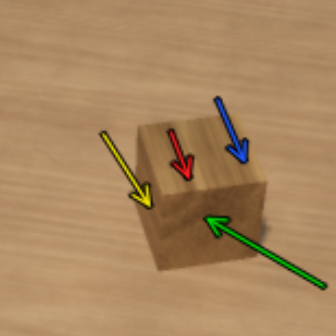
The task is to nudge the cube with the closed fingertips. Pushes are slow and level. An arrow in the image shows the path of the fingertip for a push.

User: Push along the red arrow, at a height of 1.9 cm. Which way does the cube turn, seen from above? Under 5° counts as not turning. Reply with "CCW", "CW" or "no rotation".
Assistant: no rotation
